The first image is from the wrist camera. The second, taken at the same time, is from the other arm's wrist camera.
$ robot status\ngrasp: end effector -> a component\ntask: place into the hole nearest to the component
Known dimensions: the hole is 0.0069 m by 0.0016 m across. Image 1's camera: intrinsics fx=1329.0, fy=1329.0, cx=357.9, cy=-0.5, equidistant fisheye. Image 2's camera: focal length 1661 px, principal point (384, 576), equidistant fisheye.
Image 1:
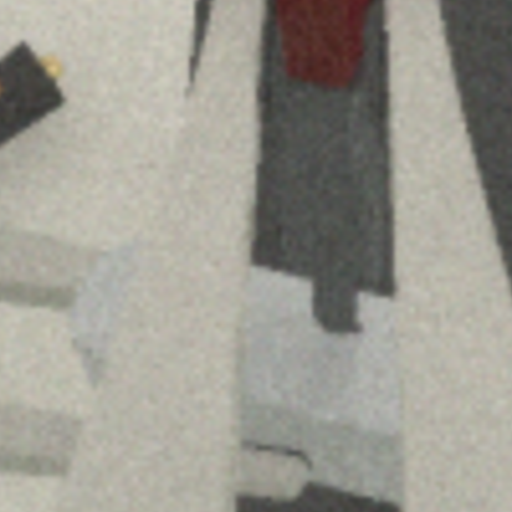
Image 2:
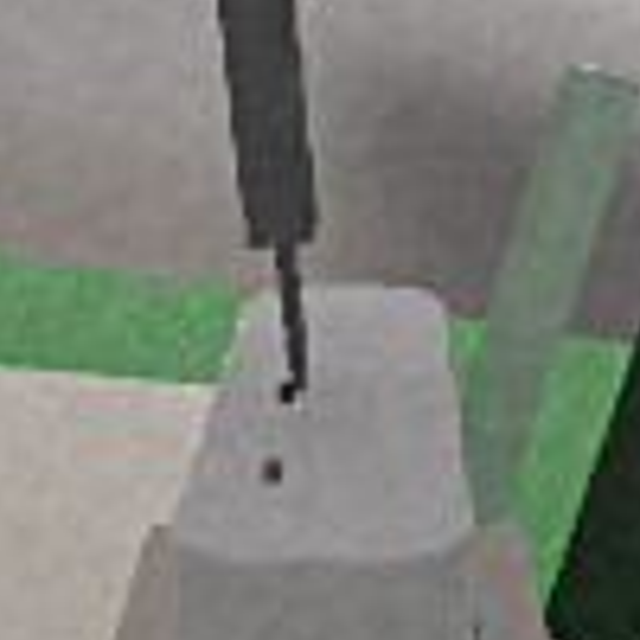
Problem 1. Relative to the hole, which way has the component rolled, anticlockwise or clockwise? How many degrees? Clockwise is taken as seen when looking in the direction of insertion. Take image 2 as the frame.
Can't tell exactly from this view: probably between 20° clockwise and 8° anticlockwise. I'd look again from closer, or from another side.
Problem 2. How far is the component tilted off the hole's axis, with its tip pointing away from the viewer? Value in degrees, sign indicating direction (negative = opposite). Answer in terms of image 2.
0
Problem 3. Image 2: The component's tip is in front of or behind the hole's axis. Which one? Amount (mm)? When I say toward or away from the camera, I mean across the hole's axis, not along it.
in front, 0.1 mm
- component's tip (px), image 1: (336, 331)
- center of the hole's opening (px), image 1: (339, 324)
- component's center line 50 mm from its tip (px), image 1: (325, 77)
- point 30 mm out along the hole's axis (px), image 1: (328, 199)
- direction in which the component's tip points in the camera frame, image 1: [0.02, 0.80, 0.60]
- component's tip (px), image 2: (301, 389)
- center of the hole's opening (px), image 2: (286, 390)
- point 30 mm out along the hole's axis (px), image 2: (281, 69)
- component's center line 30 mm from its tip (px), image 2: (265, 69)
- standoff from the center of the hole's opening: 0.1 mm
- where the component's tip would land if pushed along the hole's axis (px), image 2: (301, 390)
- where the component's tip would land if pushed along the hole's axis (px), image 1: (336, 332)
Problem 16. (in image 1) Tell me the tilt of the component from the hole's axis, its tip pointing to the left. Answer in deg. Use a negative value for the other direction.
2
